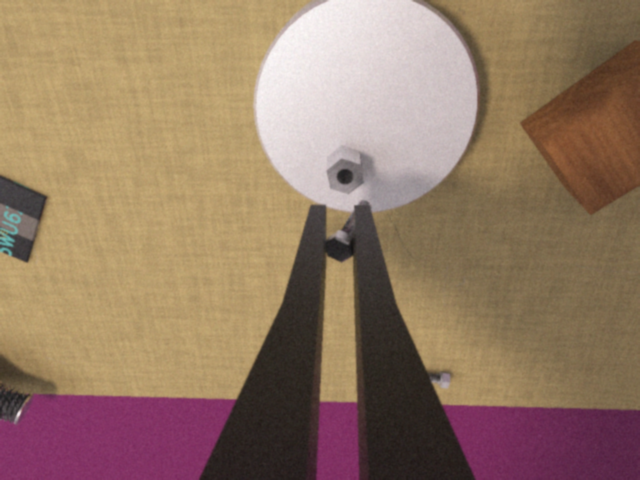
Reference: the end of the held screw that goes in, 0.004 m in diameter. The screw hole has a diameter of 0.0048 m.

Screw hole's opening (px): [345, 176]
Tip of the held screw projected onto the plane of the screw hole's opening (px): [363, 192]
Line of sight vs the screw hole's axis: 23°
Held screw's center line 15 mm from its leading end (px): [348, 232]
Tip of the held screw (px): [364, 206]
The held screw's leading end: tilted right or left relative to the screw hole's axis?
Right
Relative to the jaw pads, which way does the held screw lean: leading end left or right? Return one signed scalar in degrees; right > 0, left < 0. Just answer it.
17
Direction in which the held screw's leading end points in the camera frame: [0.34, -0.49, 0.81]
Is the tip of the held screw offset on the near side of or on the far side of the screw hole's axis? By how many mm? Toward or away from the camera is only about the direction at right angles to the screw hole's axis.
Far side, 5.1 mm
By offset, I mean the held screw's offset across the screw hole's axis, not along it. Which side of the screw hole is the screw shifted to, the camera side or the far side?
The far side, 5.1 mm.
